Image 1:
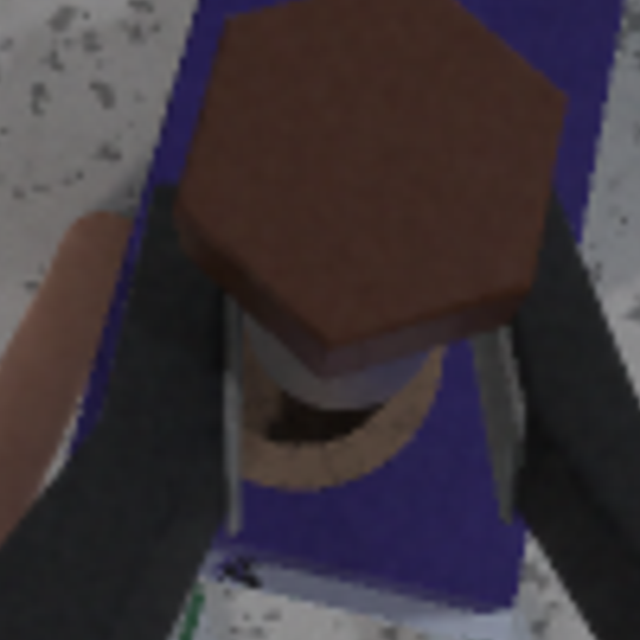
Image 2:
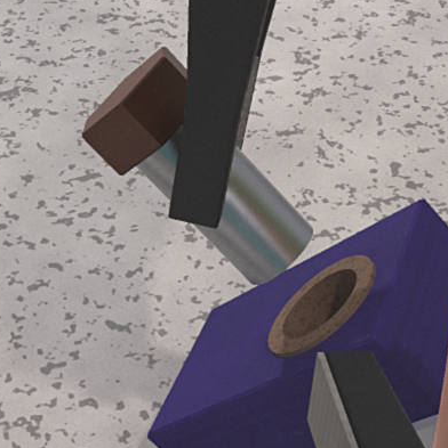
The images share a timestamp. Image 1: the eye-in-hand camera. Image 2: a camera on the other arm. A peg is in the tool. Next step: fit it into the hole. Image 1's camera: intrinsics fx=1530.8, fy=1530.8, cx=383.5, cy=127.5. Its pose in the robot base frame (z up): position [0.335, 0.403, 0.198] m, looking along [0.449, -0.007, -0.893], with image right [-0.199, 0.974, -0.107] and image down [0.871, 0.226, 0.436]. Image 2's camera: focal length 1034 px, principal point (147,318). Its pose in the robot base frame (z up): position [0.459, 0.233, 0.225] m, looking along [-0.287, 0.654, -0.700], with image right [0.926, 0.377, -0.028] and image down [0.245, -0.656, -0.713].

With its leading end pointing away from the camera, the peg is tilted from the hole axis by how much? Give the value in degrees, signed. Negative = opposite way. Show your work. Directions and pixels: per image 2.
If it were straight, the peg would be seen about 71° from end-on
It's seen about 71° from end-on
Its back end leans 71 - 71 = 0°
So: 0
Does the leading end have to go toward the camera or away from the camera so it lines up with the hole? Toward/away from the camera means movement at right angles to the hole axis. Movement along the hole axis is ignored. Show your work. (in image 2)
Leading end at (281,254), hole at (318,303)
Gap along the axis ≈ 13.2 mm
Pushed straight in, it lands at (319,295)
Its miss has a component of 5.6 px away from the camera
Scale that way ≈ 1.68 px/mm
Offset = 5.6 / 1.68 = 3.3 mm
So: Toward
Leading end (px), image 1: (342,314)
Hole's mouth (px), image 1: (302,343)
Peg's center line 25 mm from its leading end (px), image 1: (355,247)
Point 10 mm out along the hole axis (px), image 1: (304,323)
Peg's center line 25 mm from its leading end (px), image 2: (204,175)
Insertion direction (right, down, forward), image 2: [0.69, 0.67, 0.28]
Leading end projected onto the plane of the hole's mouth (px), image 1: (337,341)
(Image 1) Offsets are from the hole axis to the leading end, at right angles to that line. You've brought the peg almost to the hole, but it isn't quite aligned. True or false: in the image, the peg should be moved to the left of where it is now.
True
